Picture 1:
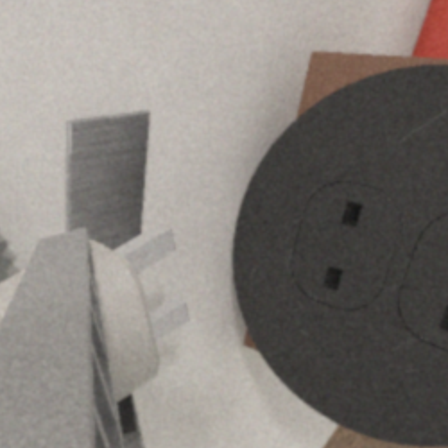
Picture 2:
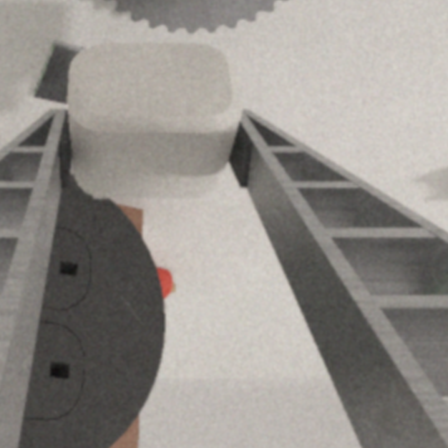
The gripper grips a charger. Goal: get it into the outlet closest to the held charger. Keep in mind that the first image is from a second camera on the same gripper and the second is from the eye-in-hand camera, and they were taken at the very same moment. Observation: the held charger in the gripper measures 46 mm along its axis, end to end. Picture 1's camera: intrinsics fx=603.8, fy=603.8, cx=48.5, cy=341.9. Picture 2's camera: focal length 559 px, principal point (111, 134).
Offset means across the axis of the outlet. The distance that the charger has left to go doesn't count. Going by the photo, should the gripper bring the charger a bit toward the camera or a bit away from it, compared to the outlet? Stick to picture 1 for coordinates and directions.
A bit away from the camera, 2.3 mm.

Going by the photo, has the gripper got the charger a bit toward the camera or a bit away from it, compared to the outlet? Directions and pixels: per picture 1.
A bit toward the camera, 2.3 mm.

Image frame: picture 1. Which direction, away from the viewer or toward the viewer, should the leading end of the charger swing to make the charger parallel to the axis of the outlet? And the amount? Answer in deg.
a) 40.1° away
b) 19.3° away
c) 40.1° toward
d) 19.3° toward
b

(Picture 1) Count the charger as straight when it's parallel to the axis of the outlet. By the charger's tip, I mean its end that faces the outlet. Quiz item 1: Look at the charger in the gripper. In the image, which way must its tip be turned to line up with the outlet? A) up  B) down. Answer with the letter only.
B
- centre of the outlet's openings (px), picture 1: (341, 247)
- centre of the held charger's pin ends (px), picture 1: (176, 273)
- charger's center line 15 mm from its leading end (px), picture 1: (128, 302)
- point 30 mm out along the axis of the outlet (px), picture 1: (289, 260)
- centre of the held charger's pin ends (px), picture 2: (144, 193)
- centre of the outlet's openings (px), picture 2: (42, 264)
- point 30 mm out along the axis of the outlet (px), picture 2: (68, 242)
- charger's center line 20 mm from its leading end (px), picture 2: (148, 150)
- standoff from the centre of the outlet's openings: 81.4 mm
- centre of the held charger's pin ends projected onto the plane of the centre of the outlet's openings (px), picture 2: (52, 266)
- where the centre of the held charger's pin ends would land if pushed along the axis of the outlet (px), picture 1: (346, 235)

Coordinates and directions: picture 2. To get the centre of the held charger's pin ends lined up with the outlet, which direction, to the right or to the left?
left

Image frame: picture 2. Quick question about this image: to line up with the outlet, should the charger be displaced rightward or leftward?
It should be displaced leftward.
